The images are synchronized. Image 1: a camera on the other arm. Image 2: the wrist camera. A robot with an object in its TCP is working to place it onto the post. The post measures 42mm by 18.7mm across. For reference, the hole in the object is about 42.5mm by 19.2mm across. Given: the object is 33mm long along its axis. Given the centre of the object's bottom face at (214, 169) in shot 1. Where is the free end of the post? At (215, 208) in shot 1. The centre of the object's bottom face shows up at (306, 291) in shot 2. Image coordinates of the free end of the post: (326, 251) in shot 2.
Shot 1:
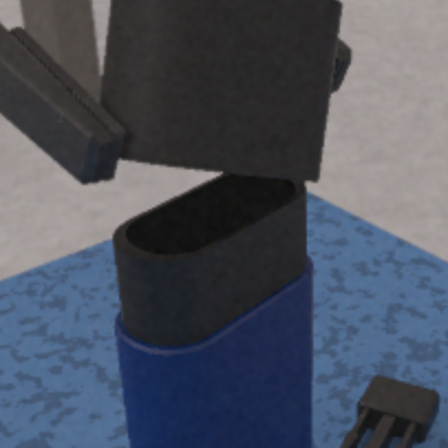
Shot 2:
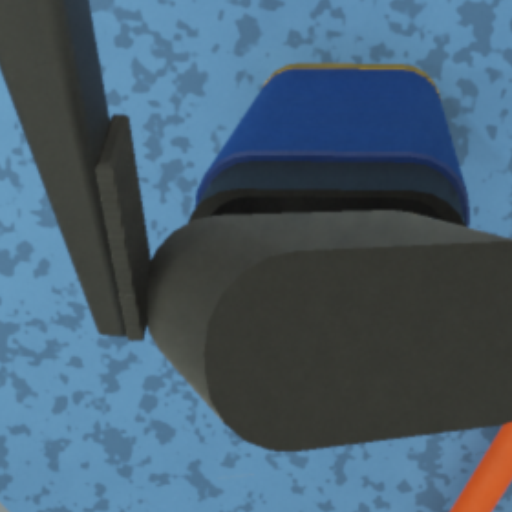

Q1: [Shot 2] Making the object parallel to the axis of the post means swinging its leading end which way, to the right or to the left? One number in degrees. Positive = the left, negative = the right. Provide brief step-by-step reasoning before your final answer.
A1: Leading end at (306, 291)
30 mm back along its center line: (395, 338)
If it were straight, that would be at (287, 384)
The difference has a component of 97.2 px to the right
At about 8.85 px/mm, that's 97.2 / 8.85 = 11.0 mm
Its rear end leans asin(11.0 / 30) = 22° that way, so its leading end points to the left
So: -22
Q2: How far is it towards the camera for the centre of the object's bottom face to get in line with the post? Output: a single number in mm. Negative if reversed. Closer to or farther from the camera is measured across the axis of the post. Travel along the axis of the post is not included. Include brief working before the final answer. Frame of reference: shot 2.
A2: Shot 2: leading end at (306, 291), post at (326, 251)
Shot 1: leading end at (214, 169), post at (215, 208)
Let g be the gap along the axis, d the offset away from shot 2's camera, and s the offset to the right in shot 2
s ≈ -1.8 mm
In shot 2 it looks 5.9 mm out along the axis: 0.32 g + 0.95 d + 0.02 s = 5.9
In shot 1 it looks 6.9 mm out along the axis: 0.89 g - 0.38 d + 0.26 s = 6.9
Solving: g = 9.6 mm, d = 3.0 mm
So: +3.0
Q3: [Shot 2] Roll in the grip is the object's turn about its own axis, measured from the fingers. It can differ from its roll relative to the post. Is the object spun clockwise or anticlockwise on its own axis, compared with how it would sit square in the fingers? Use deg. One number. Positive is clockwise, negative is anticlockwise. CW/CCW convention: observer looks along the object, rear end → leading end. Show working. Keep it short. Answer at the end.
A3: Across its leading end, its midline runs from (306, 212) to (306, 367)
Square in the fingers, that would run from (309, 212) to (304, 367)
So it's rolled about 2° anticlockwise
So: -2
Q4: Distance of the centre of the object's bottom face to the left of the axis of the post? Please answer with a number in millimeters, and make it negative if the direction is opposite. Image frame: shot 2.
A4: +1.8
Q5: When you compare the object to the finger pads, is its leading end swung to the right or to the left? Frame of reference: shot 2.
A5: left
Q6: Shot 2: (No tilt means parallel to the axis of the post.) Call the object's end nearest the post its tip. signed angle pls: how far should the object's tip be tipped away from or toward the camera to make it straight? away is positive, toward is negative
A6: -14°
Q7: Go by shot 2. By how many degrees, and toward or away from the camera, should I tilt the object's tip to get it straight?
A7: 14 degrees, toward the camera.
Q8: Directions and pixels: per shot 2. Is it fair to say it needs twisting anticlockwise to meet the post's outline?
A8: Yes
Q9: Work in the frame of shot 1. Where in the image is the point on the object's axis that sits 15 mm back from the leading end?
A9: (225, 83)
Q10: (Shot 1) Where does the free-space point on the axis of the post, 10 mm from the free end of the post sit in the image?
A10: (212, 159)
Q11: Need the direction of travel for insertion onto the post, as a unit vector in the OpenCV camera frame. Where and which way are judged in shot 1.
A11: [-0.02, 0.87, 0.49]
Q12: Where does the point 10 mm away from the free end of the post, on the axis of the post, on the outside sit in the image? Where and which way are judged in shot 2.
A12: (323, 274)
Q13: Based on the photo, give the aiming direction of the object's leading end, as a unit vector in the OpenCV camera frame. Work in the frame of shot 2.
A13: [-0.40, -0.24, 0.88]
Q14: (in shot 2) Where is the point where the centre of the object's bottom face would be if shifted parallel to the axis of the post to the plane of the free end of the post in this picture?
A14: (311, 268)
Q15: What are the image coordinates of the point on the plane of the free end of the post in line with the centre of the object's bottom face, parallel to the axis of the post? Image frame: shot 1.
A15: (216, 218)
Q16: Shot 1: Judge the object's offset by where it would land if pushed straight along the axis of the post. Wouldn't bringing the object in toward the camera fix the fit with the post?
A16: No
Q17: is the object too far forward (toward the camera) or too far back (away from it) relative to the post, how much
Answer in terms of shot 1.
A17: too far forward, 3.6 mm
